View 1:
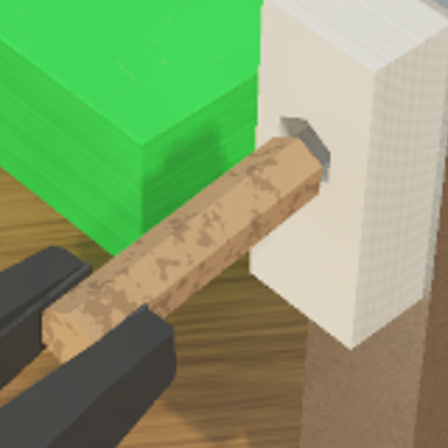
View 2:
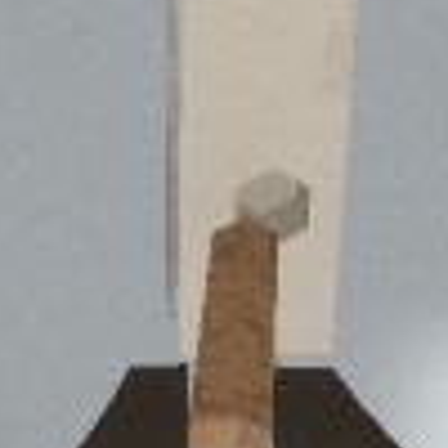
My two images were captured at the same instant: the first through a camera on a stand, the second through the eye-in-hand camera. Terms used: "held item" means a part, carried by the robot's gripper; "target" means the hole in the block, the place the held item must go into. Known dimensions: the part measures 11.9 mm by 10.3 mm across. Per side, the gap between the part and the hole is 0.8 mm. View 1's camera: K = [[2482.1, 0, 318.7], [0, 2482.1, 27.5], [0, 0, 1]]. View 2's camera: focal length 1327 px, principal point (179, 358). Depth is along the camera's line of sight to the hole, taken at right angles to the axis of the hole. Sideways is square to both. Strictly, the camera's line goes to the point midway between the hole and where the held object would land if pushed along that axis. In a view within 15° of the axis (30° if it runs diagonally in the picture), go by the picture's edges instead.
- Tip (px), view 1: (295, 165)
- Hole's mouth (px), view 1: (304, 149)
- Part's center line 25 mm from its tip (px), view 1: (197, 242)
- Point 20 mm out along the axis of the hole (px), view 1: (216, 206)
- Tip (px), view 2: (244, 251)
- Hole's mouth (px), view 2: (272, 208)
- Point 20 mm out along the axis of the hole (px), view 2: (287, 257)
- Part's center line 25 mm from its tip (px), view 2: (238, 329)
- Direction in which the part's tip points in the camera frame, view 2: [0.08, -0.51, 0.86]
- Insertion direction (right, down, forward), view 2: [-0.05, -0.46, 0.89]
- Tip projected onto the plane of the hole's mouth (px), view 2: (240, 233)
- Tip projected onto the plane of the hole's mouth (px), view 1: (326, 145)
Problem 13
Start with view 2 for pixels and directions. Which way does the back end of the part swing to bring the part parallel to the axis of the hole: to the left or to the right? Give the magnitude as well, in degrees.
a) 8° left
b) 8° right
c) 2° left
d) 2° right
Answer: b
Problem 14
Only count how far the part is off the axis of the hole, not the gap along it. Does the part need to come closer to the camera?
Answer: Yes.
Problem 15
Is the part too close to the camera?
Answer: No.
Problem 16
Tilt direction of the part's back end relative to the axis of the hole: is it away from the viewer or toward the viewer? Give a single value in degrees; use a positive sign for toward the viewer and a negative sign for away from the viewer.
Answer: -1
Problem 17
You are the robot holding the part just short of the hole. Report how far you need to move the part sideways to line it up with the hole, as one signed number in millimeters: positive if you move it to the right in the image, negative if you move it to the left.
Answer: +6.0 mm
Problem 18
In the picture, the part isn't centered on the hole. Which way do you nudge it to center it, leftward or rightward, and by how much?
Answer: Rightward, 6.0 mm
